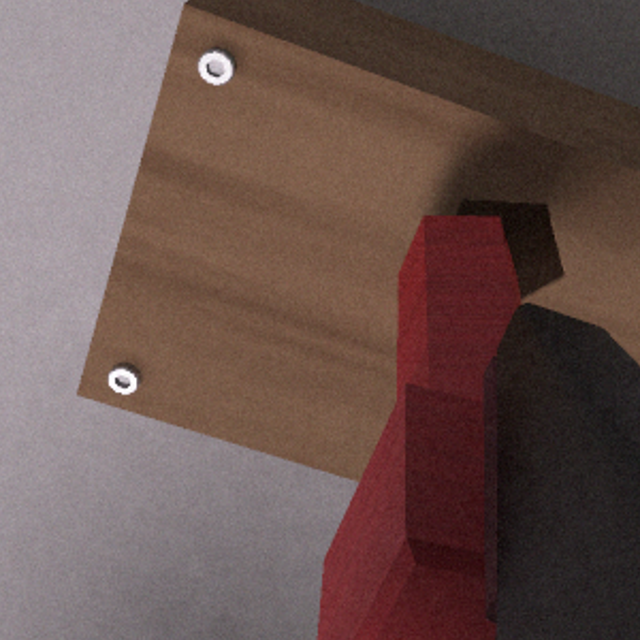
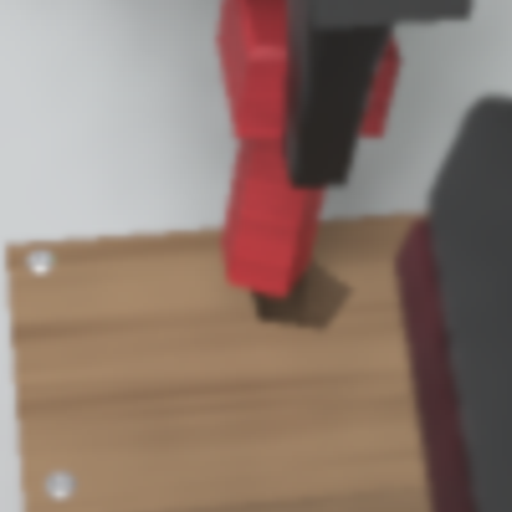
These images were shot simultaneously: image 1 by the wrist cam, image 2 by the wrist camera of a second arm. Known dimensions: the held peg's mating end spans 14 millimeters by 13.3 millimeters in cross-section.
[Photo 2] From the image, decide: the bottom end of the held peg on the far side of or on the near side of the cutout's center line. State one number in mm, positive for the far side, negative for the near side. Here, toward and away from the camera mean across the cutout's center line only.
-0.3
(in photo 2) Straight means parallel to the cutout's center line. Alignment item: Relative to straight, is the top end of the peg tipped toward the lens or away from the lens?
The top end is tipped 2.5° toward the lens.
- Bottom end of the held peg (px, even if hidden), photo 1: (458, 255)
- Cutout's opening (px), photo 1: (500, 253)
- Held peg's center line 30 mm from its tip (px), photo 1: (475, 446)
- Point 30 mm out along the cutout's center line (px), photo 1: (506, 408)
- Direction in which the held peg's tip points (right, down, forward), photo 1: [-0.06, -0.47, 0.88]
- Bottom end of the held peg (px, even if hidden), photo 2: (261, 266)
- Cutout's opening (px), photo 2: (298, 293)
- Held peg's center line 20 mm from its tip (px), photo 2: (280, 172)
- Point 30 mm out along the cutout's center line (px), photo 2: (306, 143)
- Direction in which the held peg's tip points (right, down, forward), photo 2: [-0.12, 0.75, 0.65]
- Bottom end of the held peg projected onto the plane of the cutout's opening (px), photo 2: (260, 292)
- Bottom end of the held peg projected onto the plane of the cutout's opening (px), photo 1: (459, 233)
